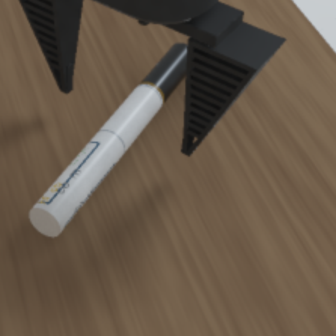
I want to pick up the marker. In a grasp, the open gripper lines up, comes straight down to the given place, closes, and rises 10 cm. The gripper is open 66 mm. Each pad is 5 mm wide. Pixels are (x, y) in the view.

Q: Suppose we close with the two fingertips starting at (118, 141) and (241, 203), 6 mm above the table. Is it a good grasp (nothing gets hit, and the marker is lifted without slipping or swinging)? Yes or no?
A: No
